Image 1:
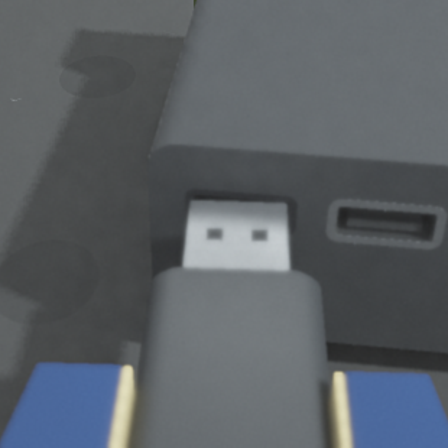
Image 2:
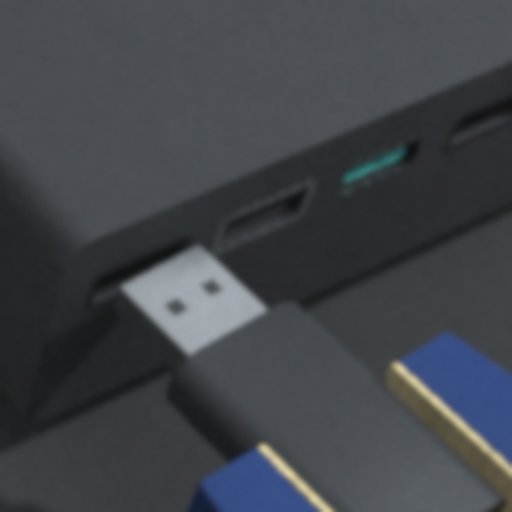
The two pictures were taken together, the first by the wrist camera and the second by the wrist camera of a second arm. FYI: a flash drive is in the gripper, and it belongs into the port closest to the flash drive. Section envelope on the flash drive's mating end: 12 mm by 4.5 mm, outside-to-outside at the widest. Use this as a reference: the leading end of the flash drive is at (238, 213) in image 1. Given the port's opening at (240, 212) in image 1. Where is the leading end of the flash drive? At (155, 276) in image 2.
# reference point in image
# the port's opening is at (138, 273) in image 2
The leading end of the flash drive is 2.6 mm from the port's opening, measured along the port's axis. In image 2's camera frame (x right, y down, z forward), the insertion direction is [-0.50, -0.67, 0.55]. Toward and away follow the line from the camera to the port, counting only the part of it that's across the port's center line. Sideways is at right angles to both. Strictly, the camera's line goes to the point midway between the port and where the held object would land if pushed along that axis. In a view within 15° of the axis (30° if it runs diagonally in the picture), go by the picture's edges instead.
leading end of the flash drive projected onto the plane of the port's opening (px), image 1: (239, 199)

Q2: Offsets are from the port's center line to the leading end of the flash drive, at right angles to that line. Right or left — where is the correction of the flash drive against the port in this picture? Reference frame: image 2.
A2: Left
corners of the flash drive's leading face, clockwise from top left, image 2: (119, 285), (198, 242), (190, 268), (111, 310)
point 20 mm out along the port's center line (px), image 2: (250, 397)
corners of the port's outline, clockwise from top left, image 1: (193, 194), (289, 202), (287, 230), (193, 222)
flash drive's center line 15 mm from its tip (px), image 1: (234, 314)

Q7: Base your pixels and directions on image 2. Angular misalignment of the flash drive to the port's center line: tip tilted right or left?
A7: left
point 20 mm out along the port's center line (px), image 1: (223, 346)

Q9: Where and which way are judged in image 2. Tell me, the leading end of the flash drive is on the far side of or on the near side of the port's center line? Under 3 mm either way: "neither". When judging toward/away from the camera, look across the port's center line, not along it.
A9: neither
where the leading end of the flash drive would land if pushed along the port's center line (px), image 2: (141, 260)

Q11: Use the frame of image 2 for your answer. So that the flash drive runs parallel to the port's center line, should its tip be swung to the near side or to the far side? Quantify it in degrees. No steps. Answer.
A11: 3° to the far side

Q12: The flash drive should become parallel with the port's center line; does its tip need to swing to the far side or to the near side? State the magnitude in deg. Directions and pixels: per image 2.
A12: 3° to the far side
